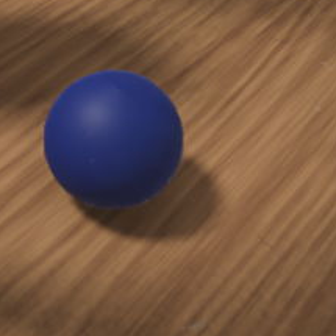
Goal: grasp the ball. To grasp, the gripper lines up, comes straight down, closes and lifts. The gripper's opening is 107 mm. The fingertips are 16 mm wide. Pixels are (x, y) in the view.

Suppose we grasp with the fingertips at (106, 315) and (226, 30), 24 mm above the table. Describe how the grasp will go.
It slips out of the fingers as they lift.
